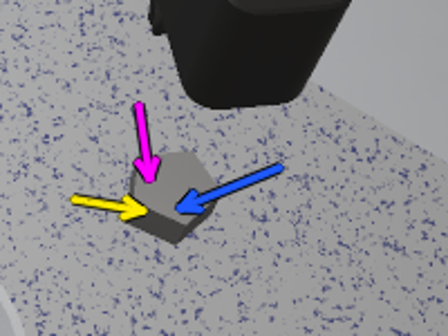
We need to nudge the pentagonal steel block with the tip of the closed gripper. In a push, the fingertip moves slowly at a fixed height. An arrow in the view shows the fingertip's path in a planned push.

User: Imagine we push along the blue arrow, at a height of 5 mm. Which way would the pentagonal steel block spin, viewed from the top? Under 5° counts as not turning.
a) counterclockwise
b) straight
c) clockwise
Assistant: c
